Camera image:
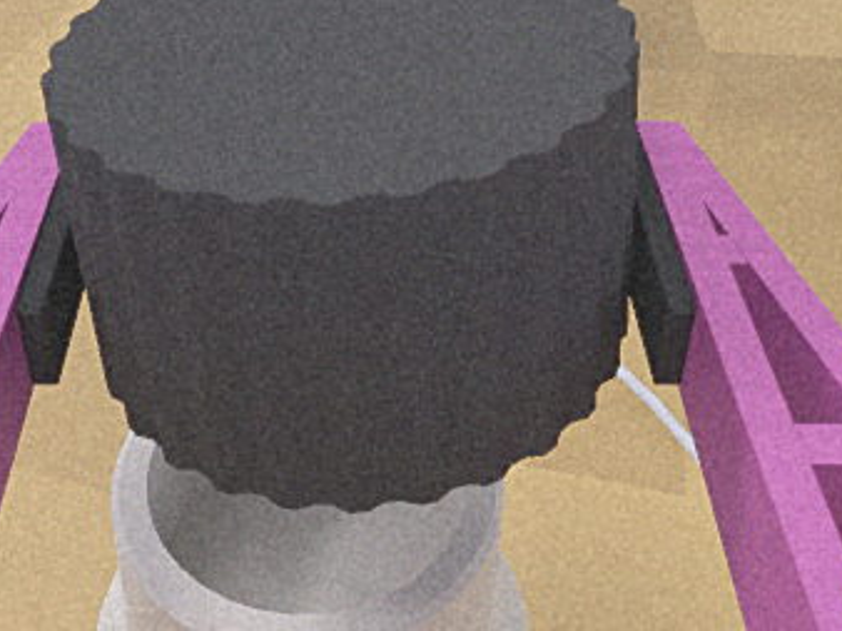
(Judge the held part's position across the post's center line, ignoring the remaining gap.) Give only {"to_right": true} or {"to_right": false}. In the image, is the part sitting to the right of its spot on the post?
{"to_right": true}

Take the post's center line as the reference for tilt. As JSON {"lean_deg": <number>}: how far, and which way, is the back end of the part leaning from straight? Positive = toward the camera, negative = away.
{"lean_deg": -2}

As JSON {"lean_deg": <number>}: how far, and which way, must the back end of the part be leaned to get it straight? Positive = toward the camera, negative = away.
{"lean_deg": 2}

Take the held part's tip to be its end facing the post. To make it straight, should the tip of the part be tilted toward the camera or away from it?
The tip should be tilted 2° away from the camera.

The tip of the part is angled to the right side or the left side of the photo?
It is angled to the right side.

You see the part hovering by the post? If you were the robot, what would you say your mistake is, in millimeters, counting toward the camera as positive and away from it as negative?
+4 mm

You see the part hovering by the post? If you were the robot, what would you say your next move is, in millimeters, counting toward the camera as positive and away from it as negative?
-4 mm
